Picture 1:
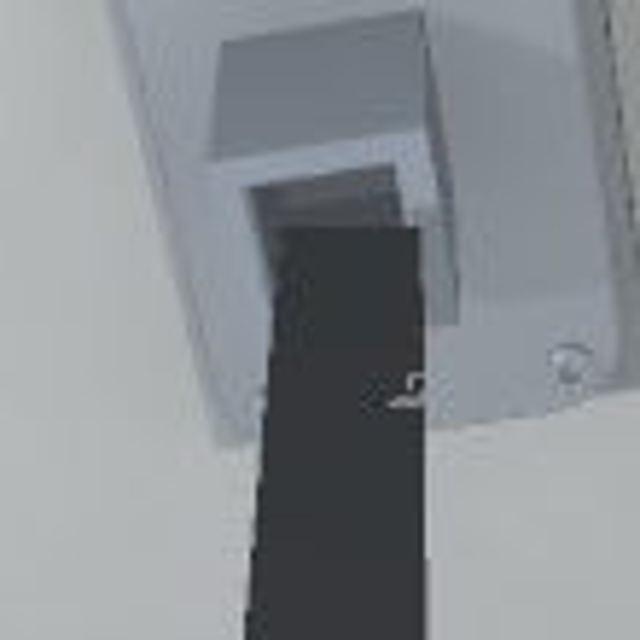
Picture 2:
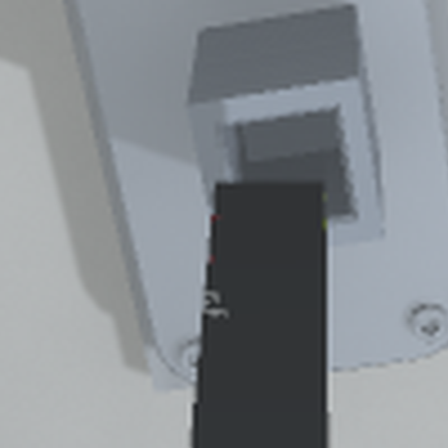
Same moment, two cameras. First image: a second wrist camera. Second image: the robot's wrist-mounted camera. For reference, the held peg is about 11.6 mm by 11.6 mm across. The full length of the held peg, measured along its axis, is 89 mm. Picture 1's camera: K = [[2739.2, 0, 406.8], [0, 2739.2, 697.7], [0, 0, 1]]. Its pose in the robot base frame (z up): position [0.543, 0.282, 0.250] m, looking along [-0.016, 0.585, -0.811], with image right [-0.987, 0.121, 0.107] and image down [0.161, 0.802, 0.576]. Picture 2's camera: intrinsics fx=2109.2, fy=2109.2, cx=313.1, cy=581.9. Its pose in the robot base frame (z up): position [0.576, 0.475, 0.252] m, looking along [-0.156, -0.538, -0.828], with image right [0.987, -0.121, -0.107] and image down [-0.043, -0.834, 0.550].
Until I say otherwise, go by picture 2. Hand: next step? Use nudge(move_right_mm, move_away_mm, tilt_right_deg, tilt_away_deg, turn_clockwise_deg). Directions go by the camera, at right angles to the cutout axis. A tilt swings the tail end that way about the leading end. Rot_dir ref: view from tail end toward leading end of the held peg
nudge(1.4, -1.9, -1, -2, -10)
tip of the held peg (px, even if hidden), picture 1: [352, 288]
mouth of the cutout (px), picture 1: [335, 245]
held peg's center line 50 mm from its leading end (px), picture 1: [340, 616]
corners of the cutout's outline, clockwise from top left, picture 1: [250, 191], [394, 168], [419, 298], [278, 319]
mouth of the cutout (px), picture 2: [287, 173]
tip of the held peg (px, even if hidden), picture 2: [270, 229]
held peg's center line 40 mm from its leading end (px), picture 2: [263, 419]
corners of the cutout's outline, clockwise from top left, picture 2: [220, 128], [334, 110], [352, 217], [241, 234]
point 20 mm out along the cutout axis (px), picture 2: [283, 246]
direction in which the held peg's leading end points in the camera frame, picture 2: [0.00, -0.57, 0.82]
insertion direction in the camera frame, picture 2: [0.01, -0.54, 0.84]
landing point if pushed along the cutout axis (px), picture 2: [273, 188]
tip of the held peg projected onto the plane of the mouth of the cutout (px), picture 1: [353, 226]
